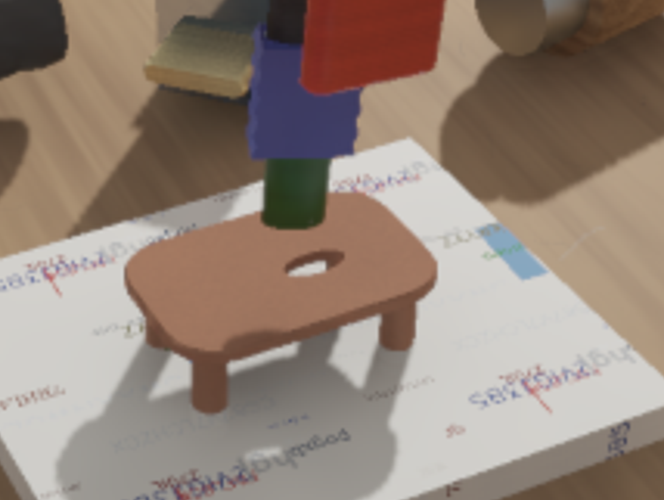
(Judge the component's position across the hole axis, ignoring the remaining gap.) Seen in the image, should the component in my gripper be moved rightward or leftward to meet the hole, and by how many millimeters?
Rightward, 3.0 mm
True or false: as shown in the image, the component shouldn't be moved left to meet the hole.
True
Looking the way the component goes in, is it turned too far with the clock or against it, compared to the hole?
With it
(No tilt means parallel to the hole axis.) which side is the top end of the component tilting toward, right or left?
right
